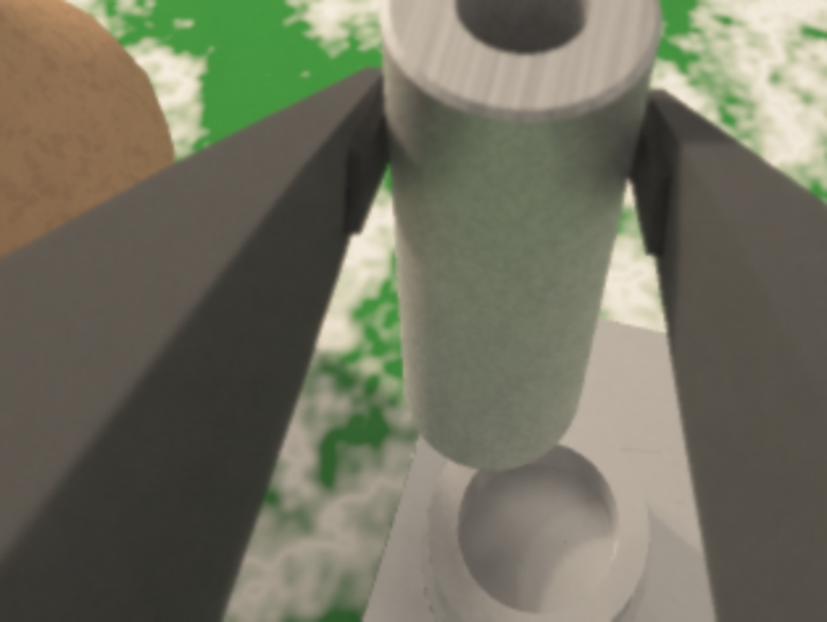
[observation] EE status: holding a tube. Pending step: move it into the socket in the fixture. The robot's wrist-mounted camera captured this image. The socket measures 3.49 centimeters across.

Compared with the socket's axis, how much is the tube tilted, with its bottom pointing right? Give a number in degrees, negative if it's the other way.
-1

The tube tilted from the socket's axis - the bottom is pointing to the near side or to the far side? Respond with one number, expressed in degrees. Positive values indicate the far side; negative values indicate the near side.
0
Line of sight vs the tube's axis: 23°
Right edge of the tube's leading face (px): [581, 386]
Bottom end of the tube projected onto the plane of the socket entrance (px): [491, 462]
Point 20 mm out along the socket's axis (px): [543, 489]
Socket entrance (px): [538, 523]
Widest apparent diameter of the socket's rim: 172 px
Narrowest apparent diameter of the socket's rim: 161 px

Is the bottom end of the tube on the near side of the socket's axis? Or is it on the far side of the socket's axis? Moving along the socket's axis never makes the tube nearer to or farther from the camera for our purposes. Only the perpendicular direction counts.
Far side
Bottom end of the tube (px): [493, 379]
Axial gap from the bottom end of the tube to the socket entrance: 4.29 cm
